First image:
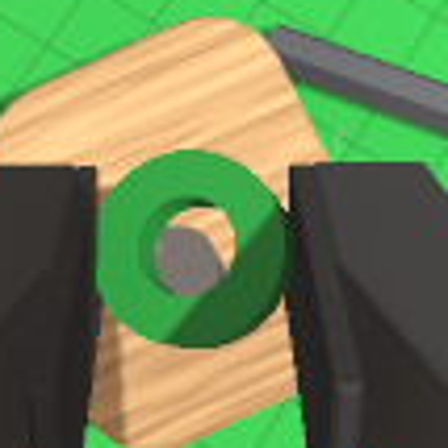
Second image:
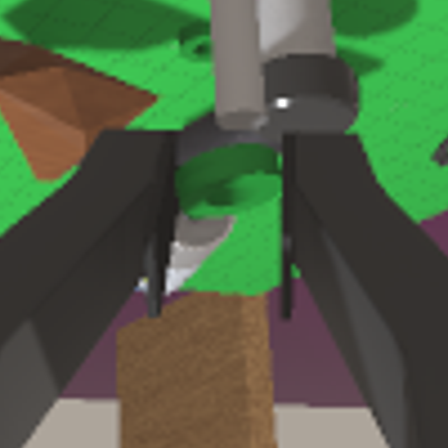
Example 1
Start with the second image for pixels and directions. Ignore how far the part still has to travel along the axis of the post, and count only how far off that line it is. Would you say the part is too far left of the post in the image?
Yes

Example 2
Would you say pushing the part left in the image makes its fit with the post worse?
Yes

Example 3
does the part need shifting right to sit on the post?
yes

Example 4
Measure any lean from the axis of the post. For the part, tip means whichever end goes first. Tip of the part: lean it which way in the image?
Right
